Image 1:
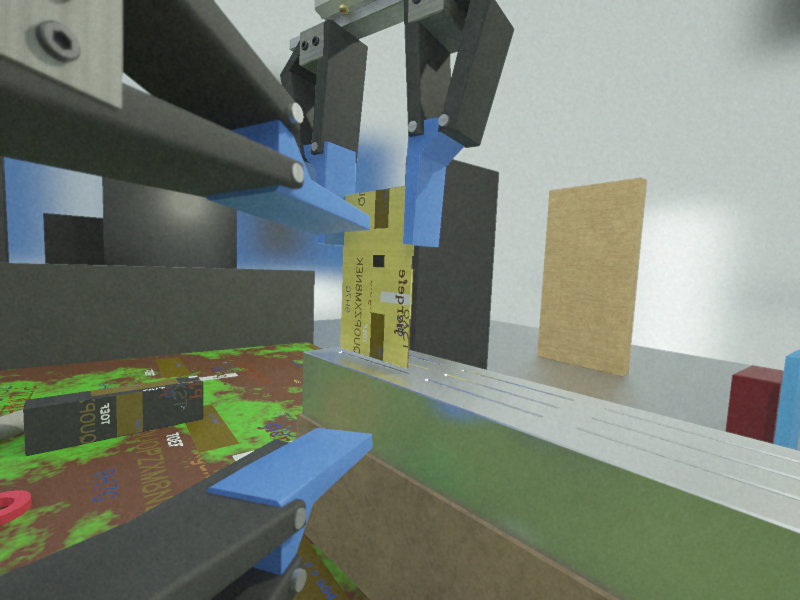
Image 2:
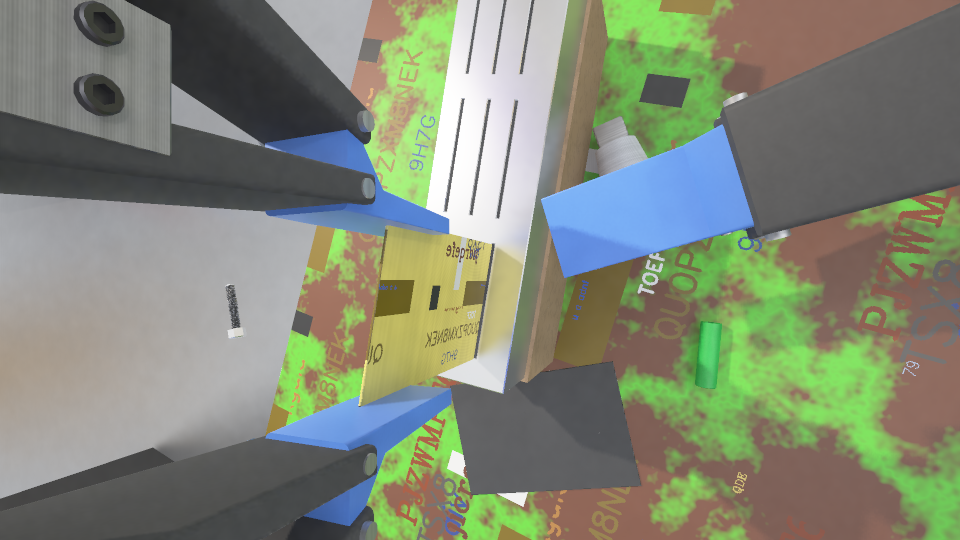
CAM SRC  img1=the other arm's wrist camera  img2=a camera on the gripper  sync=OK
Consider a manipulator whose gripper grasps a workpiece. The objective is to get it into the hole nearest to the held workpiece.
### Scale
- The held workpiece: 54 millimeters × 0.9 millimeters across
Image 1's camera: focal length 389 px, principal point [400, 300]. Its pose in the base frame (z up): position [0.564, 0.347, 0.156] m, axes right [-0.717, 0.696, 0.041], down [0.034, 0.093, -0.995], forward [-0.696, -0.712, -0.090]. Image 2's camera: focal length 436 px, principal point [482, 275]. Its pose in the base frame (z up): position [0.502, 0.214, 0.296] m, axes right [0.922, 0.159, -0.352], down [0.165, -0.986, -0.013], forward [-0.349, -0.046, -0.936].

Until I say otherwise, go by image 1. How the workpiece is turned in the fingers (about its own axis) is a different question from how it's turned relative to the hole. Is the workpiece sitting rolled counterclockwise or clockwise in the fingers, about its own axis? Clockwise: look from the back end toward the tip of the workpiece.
Clockwise
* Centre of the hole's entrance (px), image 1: [371, 361]
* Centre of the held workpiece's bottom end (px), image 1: [371, 357]
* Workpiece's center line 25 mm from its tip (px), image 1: [372, 310]
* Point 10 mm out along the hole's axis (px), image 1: [371, 343]
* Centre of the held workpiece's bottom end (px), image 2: [482, 301]
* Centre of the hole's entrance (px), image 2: [483, 301]
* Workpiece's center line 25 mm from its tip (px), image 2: [460, 304]
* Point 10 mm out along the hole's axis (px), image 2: [476, 302]
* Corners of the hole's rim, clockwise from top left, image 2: [491, 245], [494, 246], [476, 356], [473, 356]
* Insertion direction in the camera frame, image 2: [0.35, 0.01, 0.94]
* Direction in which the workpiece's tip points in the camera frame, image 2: [0.35, 0.02, 0.94]
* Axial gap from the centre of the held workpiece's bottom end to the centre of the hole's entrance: 2.4 mm
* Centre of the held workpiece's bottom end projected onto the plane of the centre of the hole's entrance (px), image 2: [483, 301]
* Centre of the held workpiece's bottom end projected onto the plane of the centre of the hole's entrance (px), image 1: [371, 361]
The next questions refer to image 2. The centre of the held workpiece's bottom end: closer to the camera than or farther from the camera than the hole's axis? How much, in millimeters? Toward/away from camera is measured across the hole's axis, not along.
0.0 mm
